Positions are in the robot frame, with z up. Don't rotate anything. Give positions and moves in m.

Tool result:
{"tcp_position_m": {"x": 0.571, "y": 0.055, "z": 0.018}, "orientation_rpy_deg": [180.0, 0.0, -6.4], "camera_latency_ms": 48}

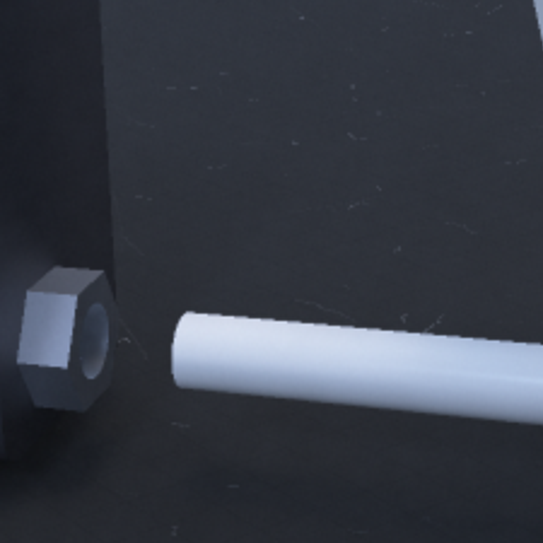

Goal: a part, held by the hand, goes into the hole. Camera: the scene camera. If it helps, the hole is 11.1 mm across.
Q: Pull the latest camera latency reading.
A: 48 ms
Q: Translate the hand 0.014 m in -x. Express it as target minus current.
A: {"x": -0.014, "y": 0.000, "z": 0.000}
